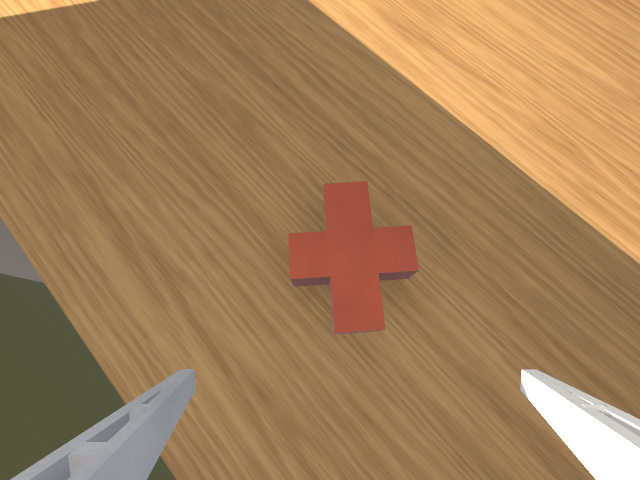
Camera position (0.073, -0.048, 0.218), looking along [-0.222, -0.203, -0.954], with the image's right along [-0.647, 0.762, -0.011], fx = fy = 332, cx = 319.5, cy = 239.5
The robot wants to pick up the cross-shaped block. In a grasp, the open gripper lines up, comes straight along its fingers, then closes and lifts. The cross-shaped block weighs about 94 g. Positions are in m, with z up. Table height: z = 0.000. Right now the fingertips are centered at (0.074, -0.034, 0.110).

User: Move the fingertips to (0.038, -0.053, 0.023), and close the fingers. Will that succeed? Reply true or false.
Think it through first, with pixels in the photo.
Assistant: Open fingertips: (272, 291) and (438, 291)
Their height above the table: 0.023 m
Way in: clear.
The fingers overlap it by 0.005 m from their tips.
Width at the pads: 0.028 m
Once gripped, the pads press on it head-on.
Weight: about 94 g
Center of mass: (350, 257)
The pads can hold that.
Answer: true

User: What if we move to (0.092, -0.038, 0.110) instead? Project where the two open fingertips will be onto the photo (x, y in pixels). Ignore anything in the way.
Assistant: (141, 419) and (477, 419)

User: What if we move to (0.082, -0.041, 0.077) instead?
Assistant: (198, 374) and (445, 374)
